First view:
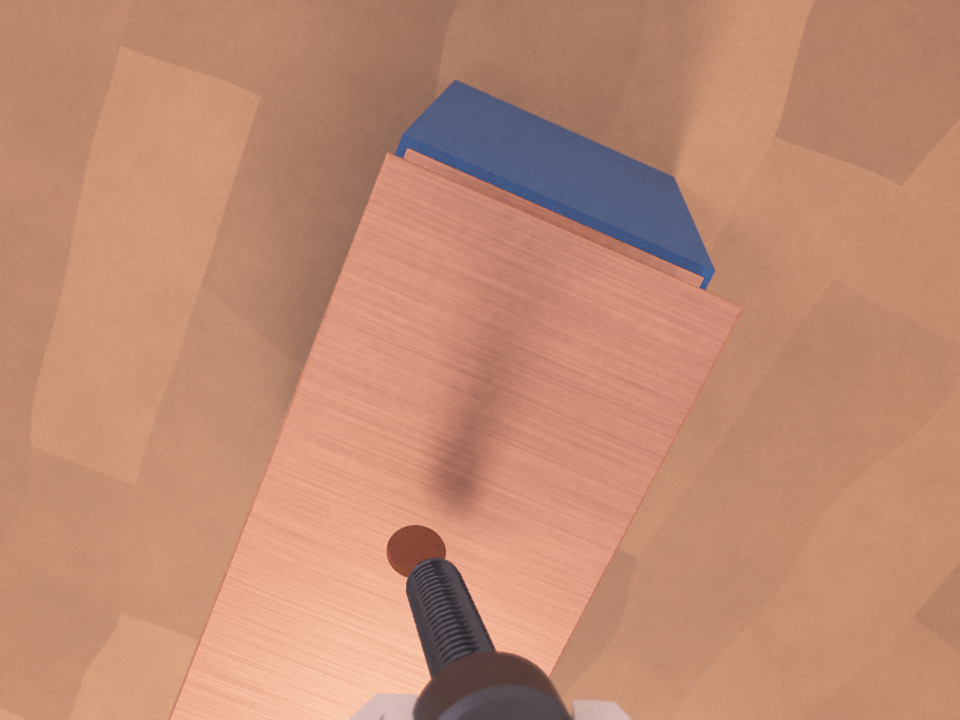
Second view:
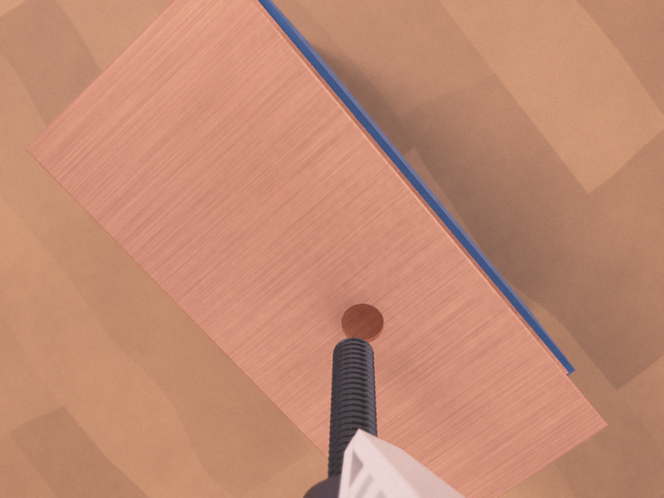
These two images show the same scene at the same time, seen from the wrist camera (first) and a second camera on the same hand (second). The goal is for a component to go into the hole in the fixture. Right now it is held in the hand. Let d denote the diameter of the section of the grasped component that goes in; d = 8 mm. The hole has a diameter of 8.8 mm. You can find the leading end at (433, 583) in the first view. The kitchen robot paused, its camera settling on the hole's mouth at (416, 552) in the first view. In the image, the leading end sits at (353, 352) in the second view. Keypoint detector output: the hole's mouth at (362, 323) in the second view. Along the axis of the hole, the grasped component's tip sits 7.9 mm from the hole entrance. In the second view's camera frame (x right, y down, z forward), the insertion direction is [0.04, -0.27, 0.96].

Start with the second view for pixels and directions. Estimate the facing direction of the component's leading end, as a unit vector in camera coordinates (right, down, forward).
[0.04, -0.51, 0.86]
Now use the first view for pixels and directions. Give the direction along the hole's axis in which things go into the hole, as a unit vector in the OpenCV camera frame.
[0.03, -0.26, 0.96]
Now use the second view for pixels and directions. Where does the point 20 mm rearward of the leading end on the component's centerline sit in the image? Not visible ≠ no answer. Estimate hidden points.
(353, 433)
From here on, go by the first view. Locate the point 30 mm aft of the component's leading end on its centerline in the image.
(477, 701)
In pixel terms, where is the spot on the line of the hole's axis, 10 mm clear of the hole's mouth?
(408, 588)
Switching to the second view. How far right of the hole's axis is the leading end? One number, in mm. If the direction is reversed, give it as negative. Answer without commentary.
-1.9
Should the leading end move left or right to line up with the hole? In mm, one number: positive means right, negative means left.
+1.9
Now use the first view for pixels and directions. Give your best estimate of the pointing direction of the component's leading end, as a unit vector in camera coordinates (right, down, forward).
[-0.20, -0.14, 0.97]
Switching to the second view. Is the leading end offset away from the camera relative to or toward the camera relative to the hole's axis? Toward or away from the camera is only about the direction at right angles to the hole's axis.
away
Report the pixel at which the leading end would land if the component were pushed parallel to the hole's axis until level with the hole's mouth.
(353, 335)
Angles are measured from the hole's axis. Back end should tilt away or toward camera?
toward
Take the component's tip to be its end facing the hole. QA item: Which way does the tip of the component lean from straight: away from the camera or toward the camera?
The tip leans 15° toward the camera.
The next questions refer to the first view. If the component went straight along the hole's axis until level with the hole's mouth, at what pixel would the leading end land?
(438, 556)
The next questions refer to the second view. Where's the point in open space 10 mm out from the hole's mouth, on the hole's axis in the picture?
(363, 344)
